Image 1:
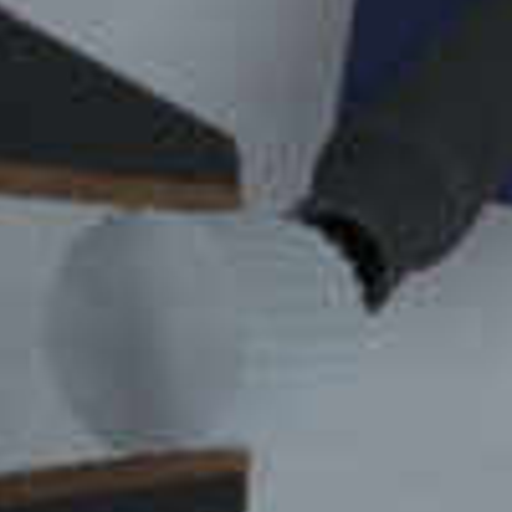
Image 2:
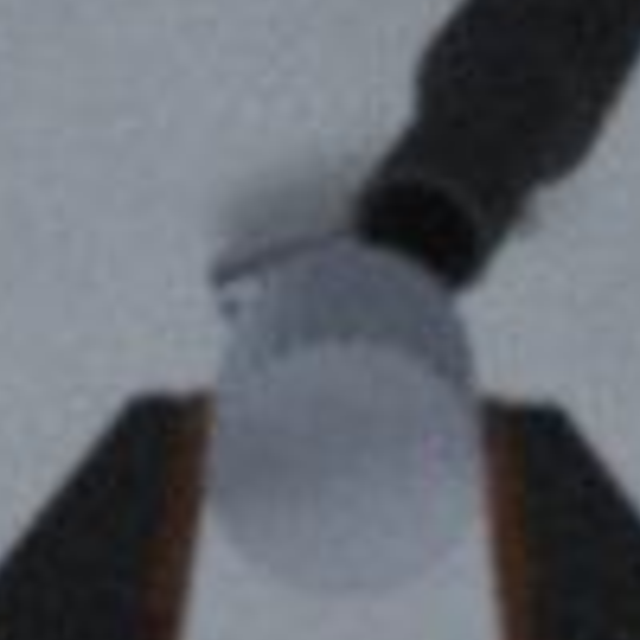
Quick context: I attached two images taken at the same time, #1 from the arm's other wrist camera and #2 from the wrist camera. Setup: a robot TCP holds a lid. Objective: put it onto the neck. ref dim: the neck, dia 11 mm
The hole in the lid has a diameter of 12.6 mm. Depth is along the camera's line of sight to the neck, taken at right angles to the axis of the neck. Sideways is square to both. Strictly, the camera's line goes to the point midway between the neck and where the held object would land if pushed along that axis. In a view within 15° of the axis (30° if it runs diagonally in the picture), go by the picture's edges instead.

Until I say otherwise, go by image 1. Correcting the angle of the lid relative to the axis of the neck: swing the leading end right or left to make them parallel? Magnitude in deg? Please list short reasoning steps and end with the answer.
Leading end at (268, 328)
10 mm back along its center line: (195, 329)
If it were straight, that would be at (226, 377)
The difference has a component of 31.7 px left
At about 14.04 px/mm, that's 31.7 / 14.04 = 2.3 mm
Its back end leans asin(2.3 / 10) = 13° that way, so its leading end points right
Answer: Left, 13°
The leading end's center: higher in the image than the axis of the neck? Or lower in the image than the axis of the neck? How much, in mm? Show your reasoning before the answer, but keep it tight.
Leading end at (268, 328), neck at (330, 265)
Gap along the axis ≈ 17.2 mm
Pushed straight on, it lands at (329, 258)
Its miss has a component of 6.8 px up in the image
Scale that way ≈ 11.72 px/mm
Offset = 6.8 / 11.72 = 0.6 mm
Answer: Higher, 0.6 mm
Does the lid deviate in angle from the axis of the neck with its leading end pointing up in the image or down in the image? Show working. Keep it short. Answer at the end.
Leading end at (268, 328)
10 mm back along its center line: (195, 329)
If it were straight, that would be at (226, 377)
The difference has a component of 41.5 px up in the image
At about 13.93 px/mm, that's 41.5 / 13.93 = 3.0 mm
Its back end leans asin(3.0 / 10) = 17° that way, so its leading end points down in the image
Answer: Down
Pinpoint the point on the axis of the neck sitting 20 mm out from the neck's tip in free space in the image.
(259, 349)
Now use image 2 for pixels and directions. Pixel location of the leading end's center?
(346, 362)
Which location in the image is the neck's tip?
(419, 236)
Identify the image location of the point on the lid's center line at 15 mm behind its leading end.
(345, 460)
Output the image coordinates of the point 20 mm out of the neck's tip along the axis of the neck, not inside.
(323, 384)
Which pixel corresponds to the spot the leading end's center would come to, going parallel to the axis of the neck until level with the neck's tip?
(427, 236)
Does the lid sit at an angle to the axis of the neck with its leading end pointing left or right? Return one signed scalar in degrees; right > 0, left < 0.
-11
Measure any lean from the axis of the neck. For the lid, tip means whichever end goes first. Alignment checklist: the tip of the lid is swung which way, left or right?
left
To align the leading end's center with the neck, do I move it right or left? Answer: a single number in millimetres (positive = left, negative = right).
0.5
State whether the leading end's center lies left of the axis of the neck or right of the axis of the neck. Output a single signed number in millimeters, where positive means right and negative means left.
0.5
